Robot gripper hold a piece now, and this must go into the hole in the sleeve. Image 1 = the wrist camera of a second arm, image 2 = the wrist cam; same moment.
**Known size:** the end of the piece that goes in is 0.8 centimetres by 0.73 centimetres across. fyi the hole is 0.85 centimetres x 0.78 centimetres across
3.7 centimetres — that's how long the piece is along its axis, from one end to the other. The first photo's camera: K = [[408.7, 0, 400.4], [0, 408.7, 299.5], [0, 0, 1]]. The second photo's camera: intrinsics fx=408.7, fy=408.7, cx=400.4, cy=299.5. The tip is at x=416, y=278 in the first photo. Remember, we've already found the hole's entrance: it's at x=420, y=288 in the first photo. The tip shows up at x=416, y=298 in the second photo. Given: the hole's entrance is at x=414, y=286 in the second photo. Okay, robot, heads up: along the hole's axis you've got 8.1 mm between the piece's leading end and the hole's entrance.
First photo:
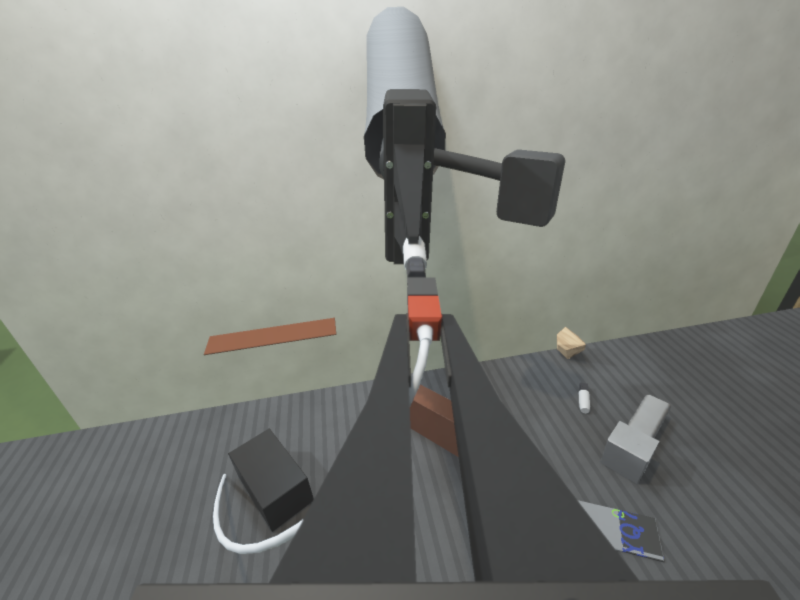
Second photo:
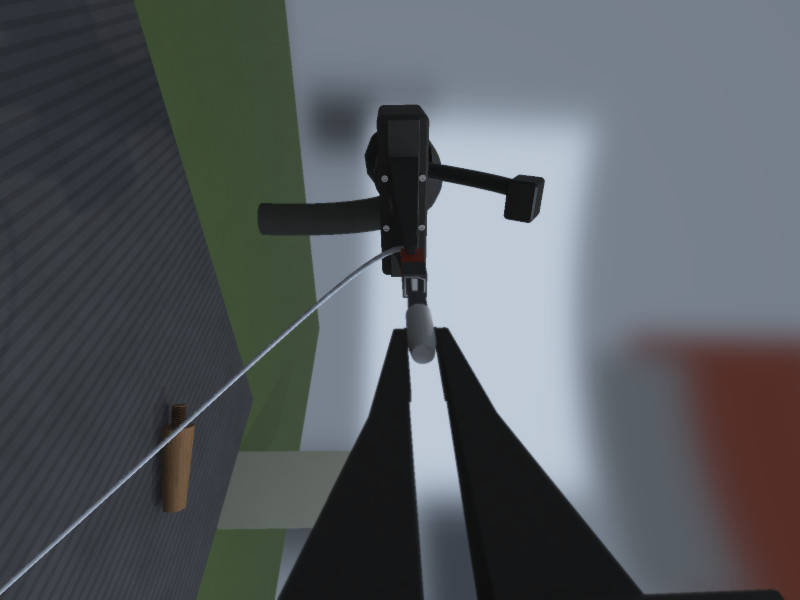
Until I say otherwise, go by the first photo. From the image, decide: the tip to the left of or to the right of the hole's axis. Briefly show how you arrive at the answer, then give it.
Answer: Tip at x=416, y=278, hole at x=420, y=288
Gap along the axis ≈ 8.1 mm
Pushed straight in, it lands at x=417, y=288
Its miss has a component of 3.3 px left
Scale that way ≈ 2.45 px/mm
Offset = 3.3 / 2.45 = 1.3 mm
Answer: Left

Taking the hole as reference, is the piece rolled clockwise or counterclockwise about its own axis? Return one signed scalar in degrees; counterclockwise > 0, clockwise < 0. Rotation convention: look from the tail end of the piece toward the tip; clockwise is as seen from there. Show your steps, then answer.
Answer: Across its tip, its midline runs from x=407, y=278 to x=426, y=278
Matched to the hole, that would run from x=407, y=278 to x=426, y=278
So it's rolled about 0°
Answer: 0
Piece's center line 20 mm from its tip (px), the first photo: x=414, y=257
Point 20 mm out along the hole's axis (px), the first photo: x=418, y=265
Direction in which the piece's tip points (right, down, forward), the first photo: [0.01, 0.54, -0.84]
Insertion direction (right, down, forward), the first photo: [0.01, 0.54, -0.84]
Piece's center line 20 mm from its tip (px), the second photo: x=419, y=325
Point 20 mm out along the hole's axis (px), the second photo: x=418, y=311
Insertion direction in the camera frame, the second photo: [-0.03, -0.51, 0.86]
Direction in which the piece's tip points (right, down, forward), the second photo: [-0.03, -0.51, 0.86]
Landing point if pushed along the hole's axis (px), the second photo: x=415, y=289
